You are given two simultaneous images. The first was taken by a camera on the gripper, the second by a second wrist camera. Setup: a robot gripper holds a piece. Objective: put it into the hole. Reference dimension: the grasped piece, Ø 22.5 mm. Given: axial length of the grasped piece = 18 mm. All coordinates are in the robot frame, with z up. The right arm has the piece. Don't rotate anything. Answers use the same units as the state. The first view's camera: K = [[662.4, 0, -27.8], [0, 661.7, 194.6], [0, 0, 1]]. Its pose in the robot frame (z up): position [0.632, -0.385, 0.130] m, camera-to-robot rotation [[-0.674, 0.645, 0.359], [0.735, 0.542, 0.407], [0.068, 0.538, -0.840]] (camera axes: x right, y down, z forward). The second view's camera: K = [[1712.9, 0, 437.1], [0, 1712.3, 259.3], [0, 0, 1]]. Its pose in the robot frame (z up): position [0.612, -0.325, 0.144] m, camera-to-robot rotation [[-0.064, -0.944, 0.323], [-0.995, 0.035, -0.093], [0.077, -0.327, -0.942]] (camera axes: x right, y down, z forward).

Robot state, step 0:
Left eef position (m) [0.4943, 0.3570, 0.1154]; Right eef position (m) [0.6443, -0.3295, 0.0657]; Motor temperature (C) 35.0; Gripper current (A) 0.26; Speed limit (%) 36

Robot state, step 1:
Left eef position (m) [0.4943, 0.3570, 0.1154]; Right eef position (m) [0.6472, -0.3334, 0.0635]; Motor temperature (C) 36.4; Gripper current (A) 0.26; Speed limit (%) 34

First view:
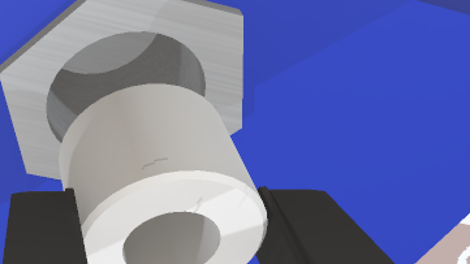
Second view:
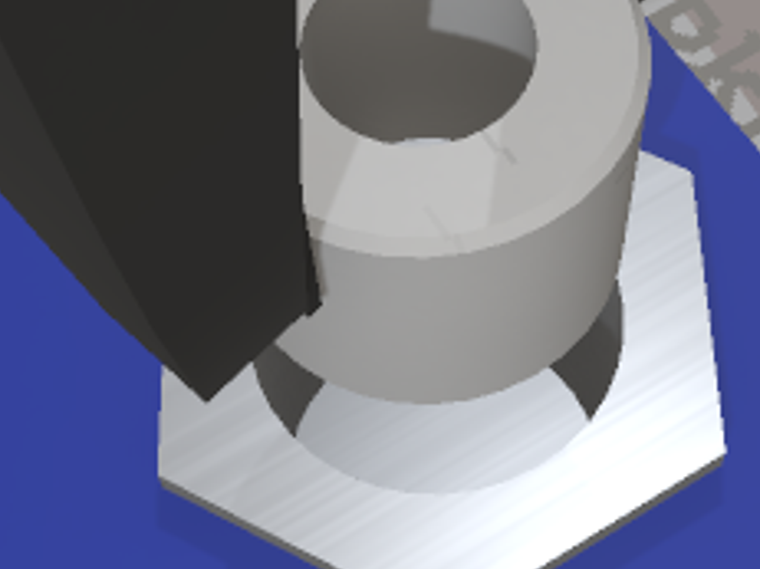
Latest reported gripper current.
0.26 A
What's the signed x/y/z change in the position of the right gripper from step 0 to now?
[0.0029, -0.0039, -0.0022]
